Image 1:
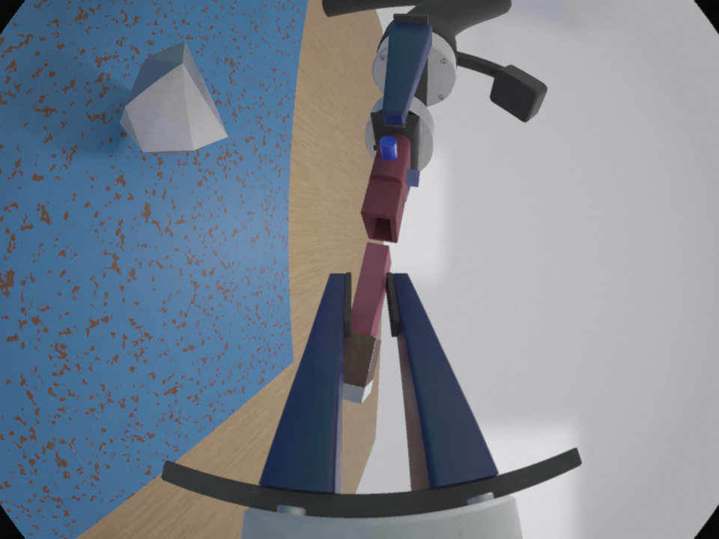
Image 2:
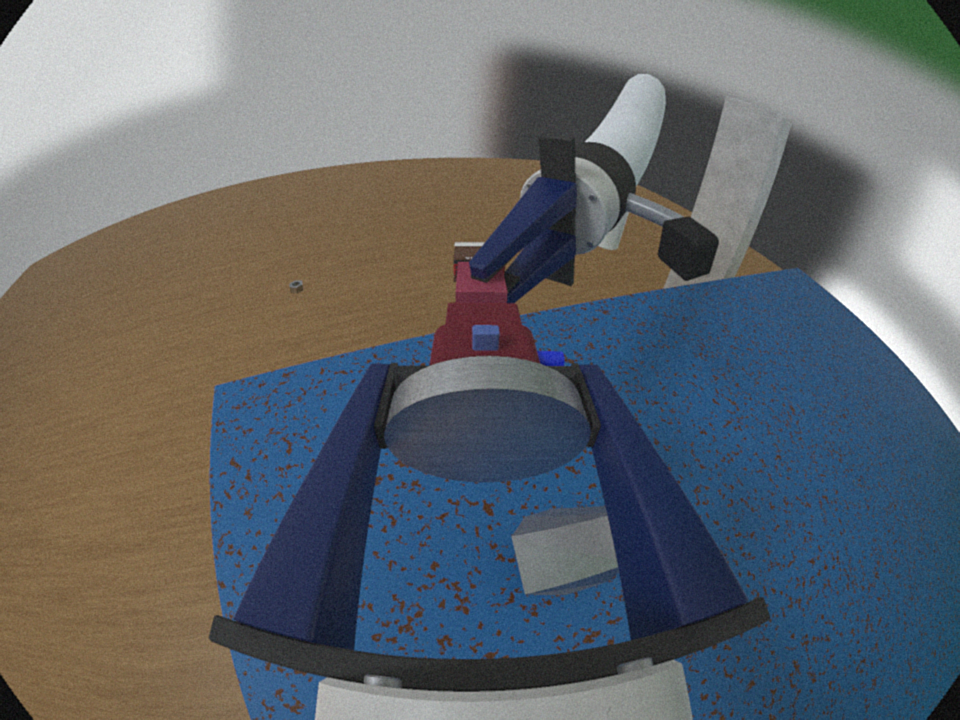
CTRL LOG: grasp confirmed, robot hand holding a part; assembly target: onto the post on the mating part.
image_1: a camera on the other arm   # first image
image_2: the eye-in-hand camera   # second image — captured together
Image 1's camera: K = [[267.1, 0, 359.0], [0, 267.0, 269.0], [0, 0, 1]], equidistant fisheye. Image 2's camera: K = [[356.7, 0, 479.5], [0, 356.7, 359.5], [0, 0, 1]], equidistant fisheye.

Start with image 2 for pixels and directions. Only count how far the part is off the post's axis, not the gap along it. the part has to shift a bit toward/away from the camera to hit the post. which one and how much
toward, 2.2 mm
